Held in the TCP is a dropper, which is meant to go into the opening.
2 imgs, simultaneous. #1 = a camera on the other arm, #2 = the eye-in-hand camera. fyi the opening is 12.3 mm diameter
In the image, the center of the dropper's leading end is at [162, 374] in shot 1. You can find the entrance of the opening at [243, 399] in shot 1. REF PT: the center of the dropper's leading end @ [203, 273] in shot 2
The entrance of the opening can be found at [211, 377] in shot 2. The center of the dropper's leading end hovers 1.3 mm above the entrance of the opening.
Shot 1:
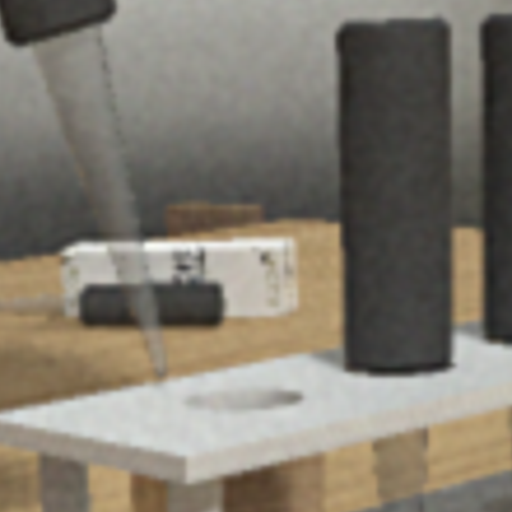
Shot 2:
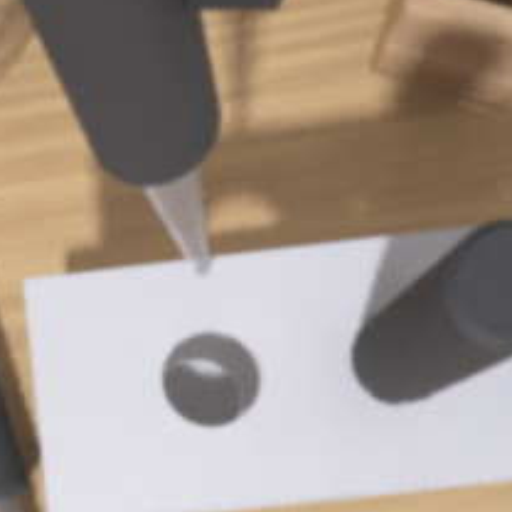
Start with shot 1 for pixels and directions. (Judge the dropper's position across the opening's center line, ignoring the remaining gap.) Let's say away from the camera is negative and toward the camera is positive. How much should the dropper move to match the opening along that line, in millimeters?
+9.6 mm
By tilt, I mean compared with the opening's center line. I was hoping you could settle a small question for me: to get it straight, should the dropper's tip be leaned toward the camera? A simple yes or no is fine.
Yes
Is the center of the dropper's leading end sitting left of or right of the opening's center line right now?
Left
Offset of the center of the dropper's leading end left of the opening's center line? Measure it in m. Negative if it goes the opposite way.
0.0082
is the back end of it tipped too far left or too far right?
left
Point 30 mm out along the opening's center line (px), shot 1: [232, 98]
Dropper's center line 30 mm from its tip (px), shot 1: [82, 97]
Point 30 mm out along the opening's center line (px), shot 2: [242, 328]
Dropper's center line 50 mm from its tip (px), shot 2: [127, 44]
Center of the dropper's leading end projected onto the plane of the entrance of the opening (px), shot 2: [202, 276]
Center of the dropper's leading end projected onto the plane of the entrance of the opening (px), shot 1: [163, 386]
